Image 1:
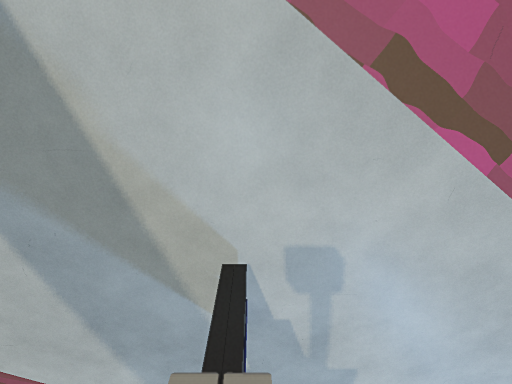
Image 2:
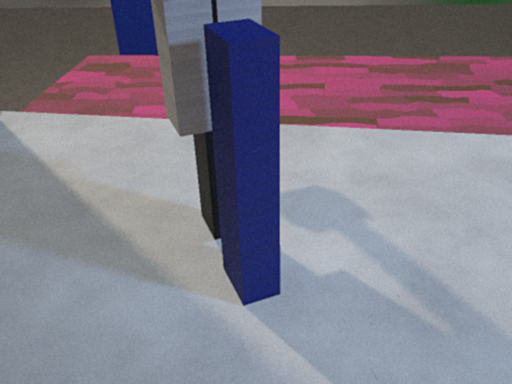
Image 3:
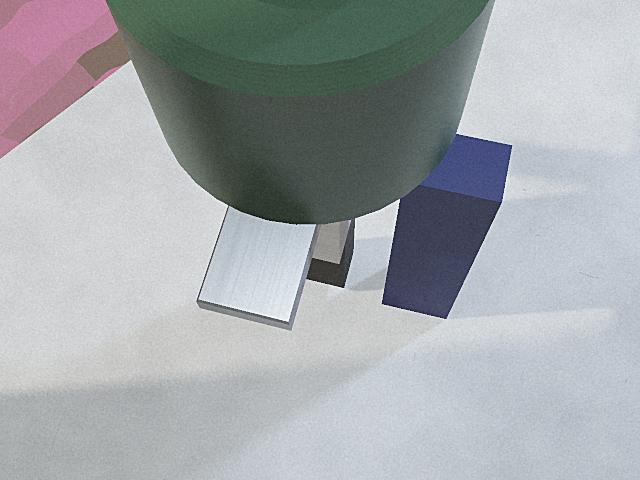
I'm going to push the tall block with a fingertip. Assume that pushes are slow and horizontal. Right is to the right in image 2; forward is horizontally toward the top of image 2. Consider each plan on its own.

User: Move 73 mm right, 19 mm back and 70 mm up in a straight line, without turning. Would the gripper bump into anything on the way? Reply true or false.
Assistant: true

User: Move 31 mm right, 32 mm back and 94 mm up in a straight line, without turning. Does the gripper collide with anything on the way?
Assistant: Yes

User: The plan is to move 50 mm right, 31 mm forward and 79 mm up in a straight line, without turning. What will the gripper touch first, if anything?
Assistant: Nothing

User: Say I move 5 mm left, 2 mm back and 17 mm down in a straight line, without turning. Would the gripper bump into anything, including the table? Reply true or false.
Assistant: true
